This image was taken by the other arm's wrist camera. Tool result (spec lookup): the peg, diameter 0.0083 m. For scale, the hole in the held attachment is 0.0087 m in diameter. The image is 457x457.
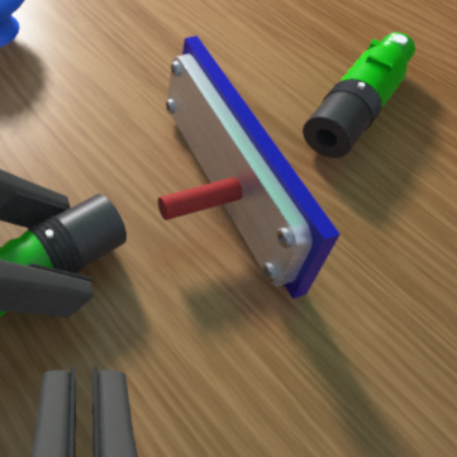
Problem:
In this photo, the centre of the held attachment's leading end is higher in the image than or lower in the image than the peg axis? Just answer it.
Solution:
Higher
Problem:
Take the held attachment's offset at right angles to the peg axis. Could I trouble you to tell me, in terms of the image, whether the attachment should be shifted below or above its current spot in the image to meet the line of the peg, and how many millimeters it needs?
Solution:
Below, 1 mm
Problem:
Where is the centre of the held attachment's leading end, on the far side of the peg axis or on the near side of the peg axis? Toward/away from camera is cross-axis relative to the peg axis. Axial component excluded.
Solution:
Far side
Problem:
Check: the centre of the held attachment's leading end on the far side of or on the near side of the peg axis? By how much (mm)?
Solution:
Far side, 8 mm
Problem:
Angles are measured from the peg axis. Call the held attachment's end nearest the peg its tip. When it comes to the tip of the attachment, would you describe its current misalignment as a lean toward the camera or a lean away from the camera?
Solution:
Away
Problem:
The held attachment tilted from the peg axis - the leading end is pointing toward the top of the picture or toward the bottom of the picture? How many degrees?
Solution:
Up, 13 deg
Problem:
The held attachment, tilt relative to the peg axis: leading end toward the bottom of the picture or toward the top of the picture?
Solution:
Up
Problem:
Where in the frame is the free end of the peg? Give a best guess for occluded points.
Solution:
[162, 208]
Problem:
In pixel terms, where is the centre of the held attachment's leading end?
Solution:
[110, 218]
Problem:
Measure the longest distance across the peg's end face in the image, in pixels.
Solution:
24 px
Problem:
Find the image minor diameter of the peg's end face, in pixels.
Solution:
7 px
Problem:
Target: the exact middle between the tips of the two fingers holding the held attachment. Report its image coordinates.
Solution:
[70, 254]
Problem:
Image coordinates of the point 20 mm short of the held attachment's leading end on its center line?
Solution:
[62, 245]
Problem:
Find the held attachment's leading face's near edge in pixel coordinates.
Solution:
[120, 214]
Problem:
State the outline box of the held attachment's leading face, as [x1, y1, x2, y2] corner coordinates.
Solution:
[94, 193, 127, 244]
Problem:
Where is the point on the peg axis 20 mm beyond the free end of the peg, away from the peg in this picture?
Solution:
[107, 223]
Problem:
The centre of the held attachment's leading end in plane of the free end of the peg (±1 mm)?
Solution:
No
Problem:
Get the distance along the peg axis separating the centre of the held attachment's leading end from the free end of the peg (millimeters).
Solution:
17 mm
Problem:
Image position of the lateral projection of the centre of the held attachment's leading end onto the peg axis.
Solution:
[116, 221]
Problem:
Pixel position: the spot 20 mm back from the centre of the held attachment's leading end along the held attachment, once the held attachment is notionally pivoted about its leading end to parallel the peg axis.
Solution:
[56, 233]
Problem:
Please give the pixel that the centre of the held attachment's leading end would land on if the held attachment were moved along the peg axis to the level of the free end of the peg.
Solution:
[155, 206]
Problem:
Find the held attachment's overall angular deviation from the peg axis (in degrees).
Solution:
16 deg
